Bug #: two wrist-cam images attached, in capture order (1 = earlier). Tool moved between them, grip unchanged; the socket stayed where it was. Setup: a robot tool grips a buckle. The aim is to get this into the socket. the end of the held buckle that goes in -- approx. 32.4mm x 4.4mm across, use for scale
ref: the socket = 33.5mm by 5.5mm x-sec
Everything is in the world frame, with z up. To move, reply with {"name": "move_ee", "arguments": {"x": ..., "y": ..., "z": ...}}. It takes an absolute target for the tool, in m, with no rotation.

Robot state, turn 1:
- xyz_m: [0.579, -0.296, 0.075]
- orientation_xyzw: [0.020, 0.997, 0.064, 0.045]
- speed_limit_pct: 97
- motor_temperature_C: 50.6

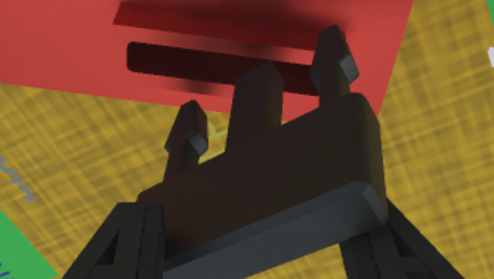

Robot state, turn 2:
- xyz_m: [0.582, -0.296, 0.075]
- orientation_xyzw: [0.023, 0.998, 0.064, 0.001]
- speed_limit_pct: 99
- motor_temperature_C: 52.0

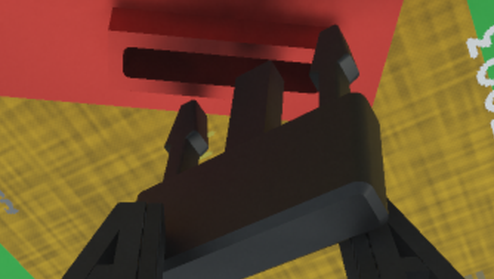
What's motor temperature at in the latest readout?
52.0 C
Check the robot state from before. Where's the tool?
[0.582, -0.296, 0.075]
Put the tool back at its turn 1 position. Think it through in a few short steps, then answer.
Now at [0.582, -0.296, 0.075]
Move by [-0.003, 0.000, 0.000]
x: 0.582 - 0.003 = 0.579
y: -0.296 + 0.000 = -0.296
z: 0.075 + 0.000 = 0.075
=> {"name": "move_ee", "arguments": {"x": 0.579, "y": -0.296, "z": 0.075}}
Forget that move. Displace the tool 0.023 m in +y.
{"name": "move_ee", "arguments": {"x": 0.582, "y": -0.273, "z": 0.075}}
